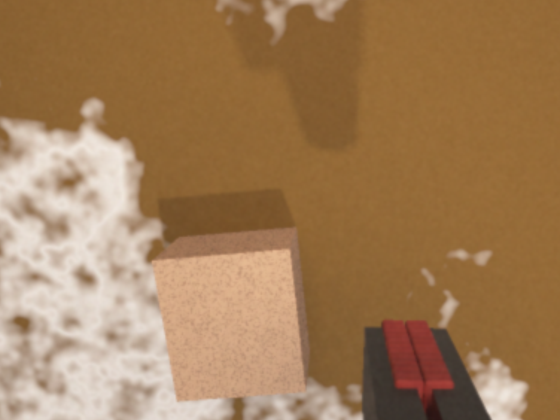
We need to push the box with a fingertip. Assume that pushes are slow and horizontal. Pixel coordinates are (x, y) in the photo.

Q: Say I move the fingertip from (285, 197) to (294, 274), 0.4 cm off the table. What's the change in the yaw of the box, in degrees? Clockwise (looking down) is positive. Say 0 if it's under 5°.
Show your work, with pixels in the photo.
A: In the photo, it goes mostly down.
The center of mass is at (239, 310). Projected to the push's height, it's at (244, 298).
The push's line passes right of the center of mass.
Pushing down, right of the center of mass, turns it clockwise.
Answer: 28
